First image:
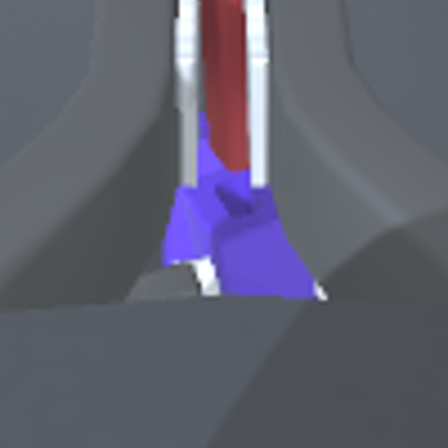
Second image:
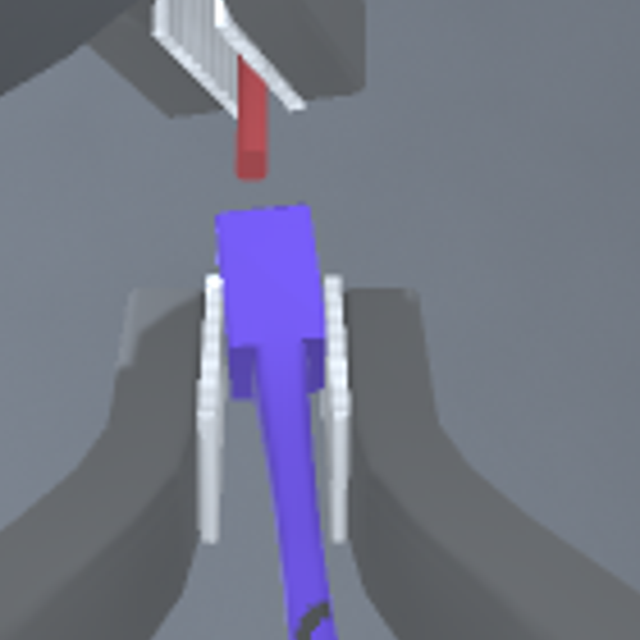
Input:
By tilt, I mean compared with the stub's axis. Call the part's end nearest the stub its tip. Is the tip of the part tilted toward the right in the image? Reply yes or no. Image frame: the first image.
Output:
no
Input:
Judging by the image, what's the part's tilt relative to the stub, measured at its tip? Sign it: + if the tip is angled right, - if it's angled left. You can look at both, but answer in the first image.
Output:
-7°
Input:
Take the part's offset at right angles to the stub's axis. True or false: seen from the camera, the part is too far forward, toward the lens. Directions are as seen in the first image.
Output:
False
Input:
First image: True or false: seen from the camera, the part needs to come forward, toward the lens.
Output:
True
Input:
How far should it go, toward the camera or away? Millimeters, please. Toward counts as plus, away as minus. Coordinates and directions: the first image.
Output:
+2.0 mm
